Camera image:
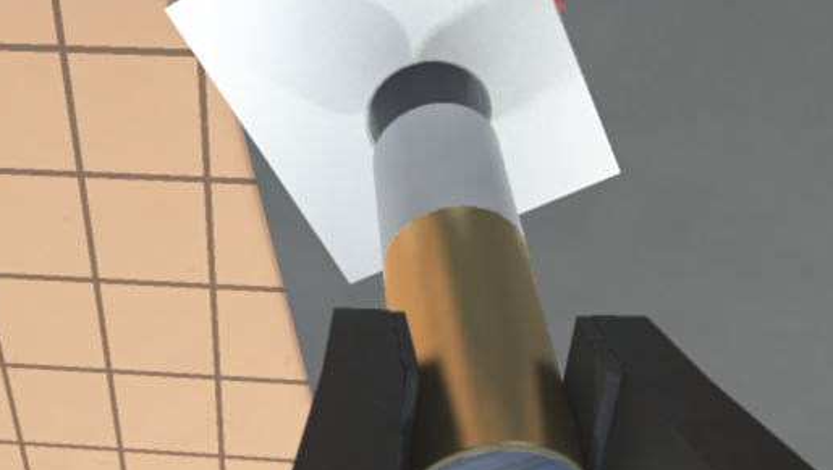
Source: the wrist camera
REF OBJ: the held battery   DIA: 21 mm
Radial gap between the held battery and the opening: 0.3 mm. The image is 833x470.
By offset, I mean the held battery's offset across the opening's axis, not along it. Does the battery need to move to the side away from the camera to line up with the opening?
Yes

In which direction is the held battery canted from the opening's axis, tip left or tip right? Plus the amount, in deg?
left, 1°

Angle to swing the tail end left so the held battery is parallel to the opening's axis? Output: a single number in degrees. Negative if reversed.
1

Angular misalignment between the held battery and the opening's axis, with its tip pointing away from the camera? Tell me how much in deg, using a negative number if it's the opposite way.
-2

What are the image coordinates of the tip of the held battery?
[435, 157]

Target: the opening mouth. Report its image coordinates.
[427, 118]

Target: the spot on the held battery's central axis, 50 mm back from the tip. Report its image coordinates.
[474, 376]

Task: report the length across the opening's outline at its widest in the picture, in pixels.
121 px

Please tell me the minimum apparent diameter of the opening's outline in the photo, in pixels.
104 px

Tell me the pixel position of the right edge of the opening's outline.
[487, 107]

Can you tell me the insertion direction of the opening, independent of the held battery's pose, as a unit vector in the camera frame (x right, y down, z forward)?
[0.05, -0.70, 0.71]

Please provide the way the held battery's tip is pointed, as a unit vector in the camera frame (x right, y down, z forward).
[0.02, -0.72, 0.69]

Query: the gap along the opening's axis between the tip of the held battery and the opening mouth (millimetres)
18 mm

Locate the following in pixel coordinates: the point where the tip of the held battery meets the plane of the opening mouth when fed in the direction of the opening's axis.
[428, 104]

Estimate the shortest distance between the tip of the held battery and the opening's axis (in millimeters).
3 mm
